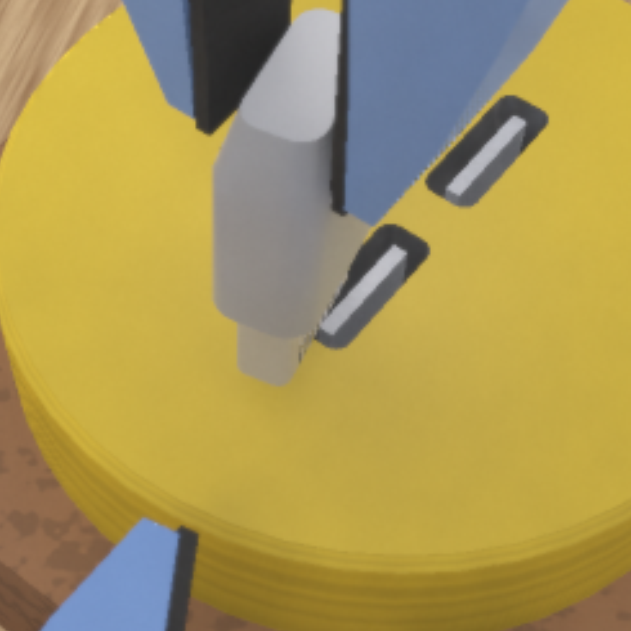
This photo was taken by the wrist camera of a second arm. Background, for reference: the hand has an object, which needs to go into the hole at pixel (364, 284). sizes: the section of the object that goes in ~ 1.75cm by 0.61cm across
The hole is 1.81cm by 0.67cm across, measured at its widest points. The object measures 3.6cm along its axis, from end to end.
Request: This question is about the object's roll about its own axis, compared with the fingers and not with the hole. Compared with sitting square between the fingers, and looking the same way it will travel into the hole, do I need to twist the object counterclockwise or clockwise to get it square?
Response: clockwise

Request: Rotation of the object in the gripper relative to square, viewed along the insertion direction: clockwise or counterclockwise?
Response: Counterclockwise

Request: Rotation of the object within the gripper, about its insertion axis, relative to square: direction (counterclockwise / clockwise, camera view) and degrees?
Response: counterclockwise, 13°

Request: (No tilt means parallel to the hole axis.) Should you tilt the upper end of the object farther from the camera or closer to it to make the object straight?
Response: closer

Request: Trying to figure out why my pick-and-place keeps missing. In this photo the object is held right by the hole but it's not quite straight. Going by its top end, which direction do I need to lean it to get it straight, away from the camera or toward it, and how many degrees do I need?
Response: Toward the camera, 2°

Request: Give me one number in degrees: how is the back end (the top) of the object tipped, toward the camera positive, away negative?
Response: -2°

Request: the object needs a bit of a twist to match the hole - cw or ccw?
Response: cw

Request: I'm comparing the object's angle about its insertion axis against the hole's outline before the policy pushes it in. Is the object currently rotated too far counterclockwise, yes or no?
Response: Yes.

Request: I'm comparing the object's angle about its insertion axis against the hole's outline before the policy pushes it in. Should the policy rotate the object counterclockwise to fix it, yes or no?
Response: No.

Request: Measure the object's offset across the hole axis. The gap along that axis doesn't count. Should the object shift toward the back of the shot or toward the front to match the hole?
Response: Toward the back

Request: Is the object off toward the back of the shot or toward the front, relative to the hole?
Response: Toward the front

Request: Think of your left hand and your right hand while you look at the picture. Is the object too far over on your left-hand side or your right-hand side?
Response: It's too far over on the left-hand side.

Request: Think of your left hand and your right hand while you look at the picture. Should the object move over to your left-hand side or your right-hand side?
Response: It should move over to the right-hand side.
